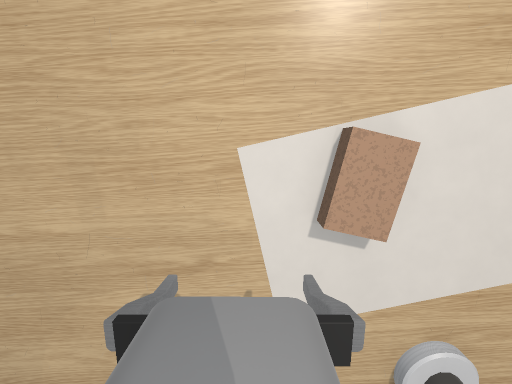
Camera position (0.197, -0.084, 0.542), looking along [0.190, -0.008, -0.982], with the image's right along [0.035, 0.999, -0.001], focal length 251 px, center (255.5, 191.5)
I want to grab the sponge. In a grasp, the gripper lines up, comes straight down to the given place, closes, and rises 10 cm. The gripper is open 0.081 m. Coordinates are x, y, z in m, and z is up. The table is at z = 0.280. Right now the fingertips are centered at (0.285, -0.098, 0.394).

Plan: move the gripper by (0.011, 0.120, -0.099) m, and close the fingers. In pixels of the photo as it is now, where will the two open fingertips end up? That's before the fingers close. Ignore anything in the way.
(323, 236) and (401, 236)

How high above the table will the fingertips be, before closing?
0.015 m

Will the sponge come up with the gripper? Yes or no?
No

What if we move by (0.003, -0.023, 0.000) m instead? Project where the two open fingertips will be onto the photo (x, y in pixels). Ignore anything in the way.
(142, 287) and (267, 287)

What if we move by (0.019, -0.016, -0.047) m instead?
(178, 273) and (274, 273)

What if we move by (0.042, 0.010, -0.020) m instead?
(203, 318) and (310, 318)
